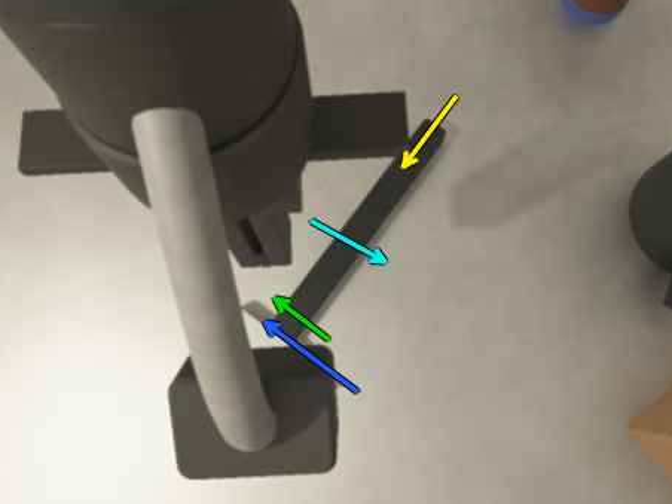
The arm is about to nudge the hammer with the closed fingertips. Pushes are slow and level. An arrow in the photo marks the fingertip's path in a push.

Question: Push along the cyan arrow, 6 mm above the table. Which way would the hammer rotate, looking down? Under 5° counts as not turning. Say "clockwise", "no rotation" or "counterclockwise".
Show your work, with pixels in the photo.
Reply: The push goes from [312, 221] to [384, 261].
In the photo, it goes mostly right.
The center of mass is at [278, 331].
The push's line passes above the center of mass.
Pushing right, above the center of mass, turns it clockwise.
Answer: clockwise
